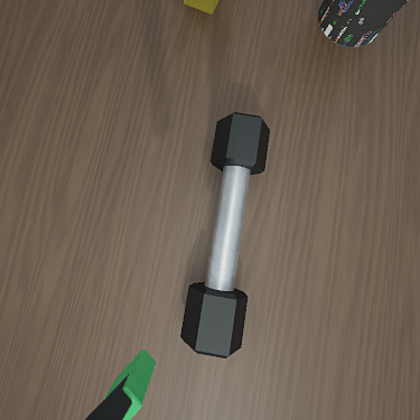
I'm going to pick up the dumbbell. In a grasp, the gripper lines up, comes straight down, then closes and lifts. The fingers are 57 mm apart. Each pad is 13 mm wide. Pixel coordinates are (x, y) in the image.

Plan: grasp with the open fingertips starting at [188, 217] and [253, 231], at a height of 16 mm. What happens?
It's held firmly, and lifts cleanly.
